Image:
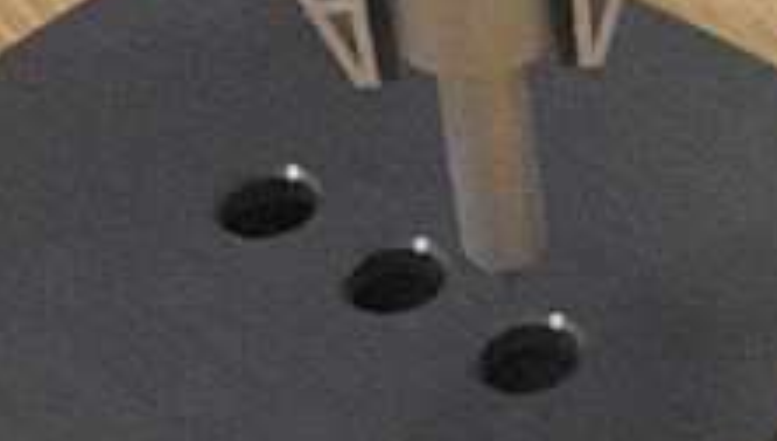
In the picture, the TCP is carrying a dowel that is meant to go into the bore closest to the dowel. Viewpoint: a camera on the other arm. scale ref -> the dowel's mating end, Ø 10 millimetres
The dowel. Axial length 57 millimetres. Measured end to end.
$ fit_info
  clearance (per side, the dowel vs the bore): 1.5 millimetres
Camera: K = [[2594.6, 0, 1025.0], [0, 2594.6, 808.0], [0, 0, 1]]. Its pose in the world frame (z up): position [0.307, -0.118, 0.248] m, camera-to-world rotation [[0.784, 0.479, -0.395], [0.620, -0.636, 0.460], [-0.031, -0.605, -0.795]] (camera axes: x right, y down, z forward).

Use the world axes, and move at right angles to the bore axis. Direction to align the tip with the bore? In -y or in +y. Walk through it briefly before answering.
Move right ≈ 0.0 mm, along [0.58, 0.81, 0.00]
Move away from the camera ≈ -2.2 mm, along [-0.81, 0.58, 0.00]
y: 0.0 × 0.81 + -2.2 × 0.58 = -1.3 mm
Answer: -y

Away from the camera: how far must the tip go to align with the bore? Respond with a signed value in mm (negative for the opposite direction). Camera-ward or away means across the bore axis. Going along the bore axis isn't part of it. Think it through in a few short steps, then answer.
Tip at (510, 283), bore at (527, 352)
Gap along the axis ≈ 9.5 mm
Pushed straight in, it lands at (525, 341)
Its miss has a component of 11.8 px away from the camera
Scale that way ≈ 5.34 px/mm
Offset = 11.8 / 5.34 = 2.2 mm
Answer: -2.2

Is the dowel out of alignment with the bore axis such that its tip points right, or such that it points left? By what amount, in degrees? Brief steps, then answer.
Tip at (510, 283)
30 mm back along its center line: (480, 73)
If it were straight, that would be at (461, 82)
The difference has a component of 20.5 px right
At about 8.81 px/mm, that's 20.5 / 8.81 = 2.3 mm
Its back end leans asin(2.3 / 30) = 4° that way, so its tip points left
Answer: left, 4 degrees

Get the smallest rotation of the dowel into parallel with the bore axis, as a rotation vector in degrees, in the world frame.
[5, -1, 0]

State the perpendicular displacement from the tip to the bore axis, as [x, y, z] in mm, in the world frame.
[1.8, -1.3, 0.0]

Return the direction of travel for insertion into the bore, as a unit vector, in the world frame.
[0.00, 0.00, -1.00]

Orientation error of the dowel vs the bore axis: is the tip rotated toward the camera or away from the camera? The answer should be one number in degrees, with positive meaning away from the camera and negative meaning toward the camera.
-2

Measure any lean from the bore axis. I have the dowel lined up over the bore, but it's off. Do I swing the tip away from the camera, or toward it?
Away from the camera.
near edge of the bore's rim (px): (536, 387)
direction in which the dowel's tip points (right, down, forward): [-0.03, 0.65, 0.76]
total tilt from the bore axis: 5 degrees
